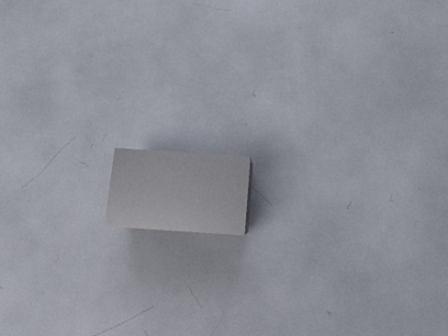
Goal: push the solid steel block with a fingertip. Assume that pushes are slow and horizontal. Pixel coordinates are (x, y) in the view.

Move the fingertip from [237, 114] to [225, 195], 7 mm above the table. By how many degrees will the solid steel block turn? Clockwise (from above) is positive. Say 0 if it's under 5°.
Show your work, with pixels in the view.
In the view, it goes mostly down.
The center of mass is at [185, 192]. Projected to the push's height, it's at [189, 193].
The push's line passes right of the center of mass.
Pushing down, right of the center of mass, turns it clockwise.
Answer: 37
